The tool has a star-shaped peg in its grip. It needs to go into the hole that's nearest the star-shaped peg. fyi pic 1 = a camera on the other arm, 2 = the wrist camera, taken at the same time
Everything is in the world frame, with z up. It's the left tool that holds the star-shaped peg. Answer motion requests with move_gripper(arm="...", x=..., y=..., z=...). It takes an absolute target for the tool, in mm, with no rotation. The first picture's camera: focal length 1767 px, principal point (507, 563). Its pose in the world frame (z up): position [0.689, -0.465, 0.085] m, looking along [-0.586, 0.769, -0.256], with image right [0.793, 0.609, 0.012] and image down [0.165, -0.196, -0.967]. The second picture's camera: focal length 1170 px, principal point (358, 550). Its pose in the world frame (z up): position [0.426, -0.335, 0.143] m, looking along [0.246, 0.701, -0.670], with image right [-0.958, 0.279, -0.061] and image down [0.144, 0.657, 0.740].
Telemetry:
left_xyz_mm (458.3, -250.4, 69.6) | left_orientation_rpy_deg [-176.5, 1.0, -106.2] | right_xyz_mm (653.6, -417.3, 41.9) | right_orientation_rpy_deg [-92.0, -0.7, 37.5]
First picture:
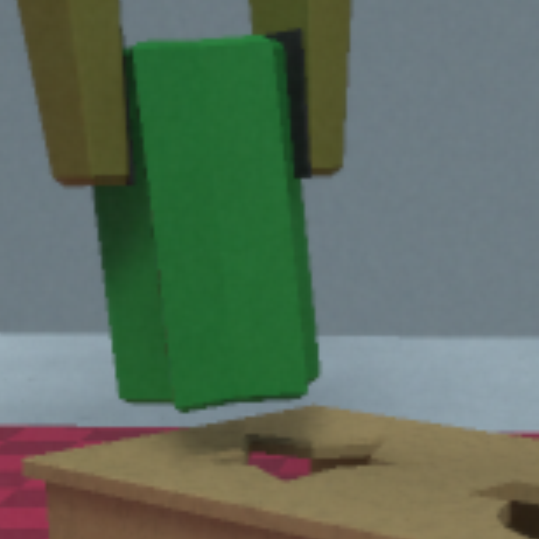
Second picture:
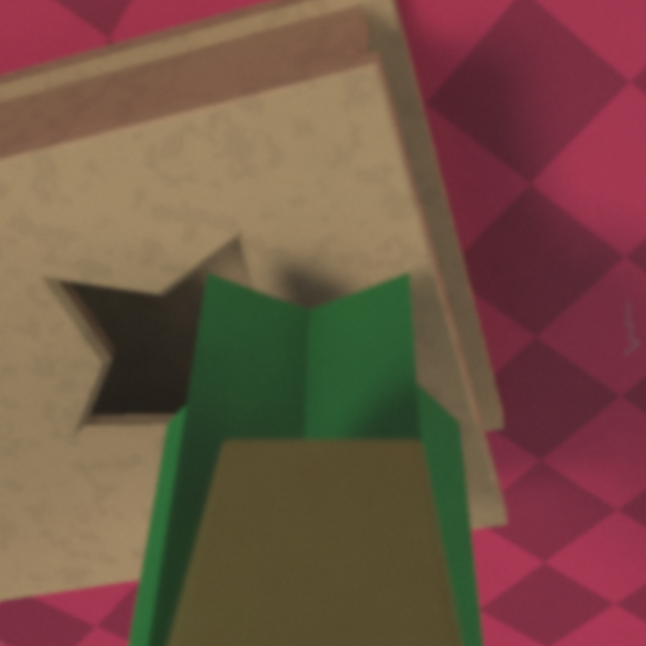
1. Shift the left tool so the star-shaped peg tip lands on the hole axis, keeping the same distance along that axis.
move_gripper(arm="left", x=475.4, y=-249.0, z=69.6)
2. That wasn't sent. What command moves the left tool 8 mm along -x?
move_gripper(arm="left", x=450.3, y=-250.4, z=69.6)
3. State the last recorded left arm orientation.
[-176.5, 1.0, -106.2]
